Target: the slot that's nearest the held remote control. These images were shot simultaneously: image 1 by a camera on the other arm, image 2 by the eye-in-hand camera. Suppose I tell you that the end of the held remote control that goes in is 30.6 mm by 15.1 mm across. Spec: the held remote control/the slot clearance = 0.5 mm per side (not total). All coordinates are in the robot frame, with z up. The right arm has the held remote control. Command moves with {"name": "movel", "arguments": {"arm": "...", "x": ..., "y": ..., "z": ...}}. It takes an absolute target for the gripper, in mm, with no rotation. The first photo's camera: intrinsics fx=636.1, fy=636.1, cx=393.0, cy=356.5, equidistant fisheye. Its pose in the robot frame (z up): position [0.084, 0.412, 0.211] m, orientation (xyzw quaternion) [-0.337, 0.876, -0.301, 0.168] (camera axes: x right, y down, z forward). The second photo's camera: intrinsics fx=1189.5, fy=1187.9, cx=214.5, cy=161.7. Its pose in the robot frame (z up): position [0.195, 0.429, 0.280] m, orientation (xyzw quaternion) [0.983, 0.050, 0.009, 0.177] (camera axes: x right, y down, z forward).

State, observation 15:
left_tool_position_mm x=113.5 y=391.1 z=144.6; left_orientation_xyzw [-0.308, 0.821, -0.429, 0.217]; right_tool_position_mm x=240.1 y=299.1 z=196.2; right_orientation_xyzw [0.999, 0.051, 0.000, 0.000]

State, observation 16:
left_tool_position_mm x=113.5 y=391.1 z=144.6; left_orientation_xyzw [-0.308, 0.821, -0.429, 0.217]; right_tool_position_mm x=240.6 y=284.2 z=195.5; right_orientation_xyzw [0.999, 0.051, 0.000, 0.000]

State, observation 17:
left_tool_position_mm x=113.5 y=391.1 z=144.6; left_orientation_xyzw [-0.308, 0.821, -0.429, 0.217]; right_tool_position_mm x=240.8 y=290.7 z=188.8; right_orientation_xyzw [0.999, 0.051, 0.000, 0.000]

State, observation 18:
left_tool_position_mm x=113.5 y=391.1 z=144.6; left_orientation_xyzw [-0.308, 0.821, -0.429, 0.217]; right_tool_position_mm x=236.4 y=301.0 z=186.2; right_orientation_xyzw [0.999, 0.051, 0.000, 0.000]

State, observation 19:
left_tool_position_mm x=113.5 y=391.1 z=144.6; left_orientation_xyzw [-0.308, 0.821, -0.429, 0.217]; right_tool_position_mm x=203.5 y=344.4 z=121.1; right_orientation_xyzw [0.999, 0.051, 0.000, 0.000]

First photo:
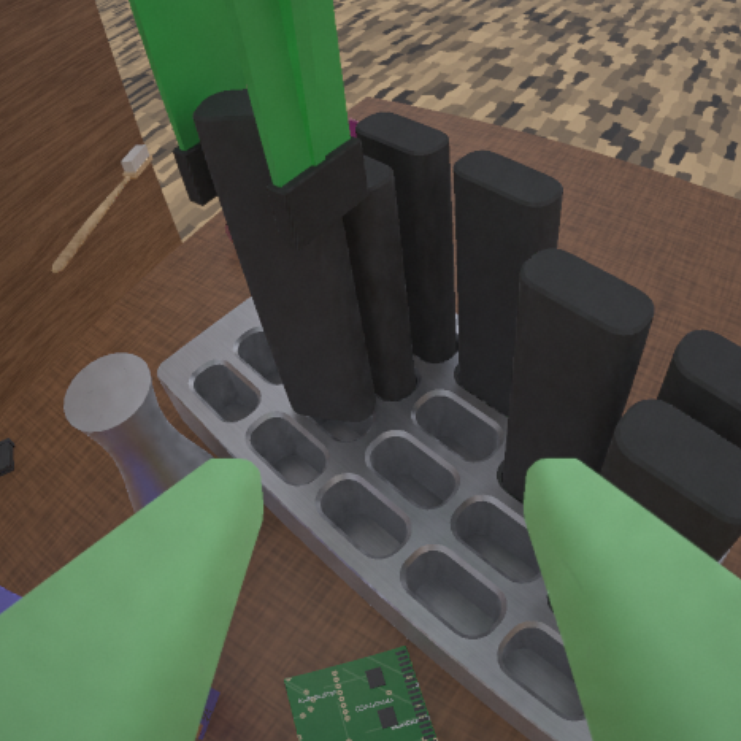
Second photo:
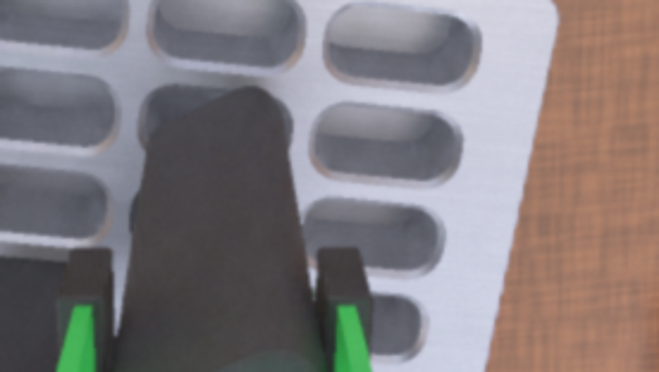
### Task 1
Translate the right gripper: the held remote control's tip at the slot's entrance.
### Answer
{"name": "movel", "arguments": {"arm": "right", "x": 203.5, "y": 344.8, "z": 118.9}}
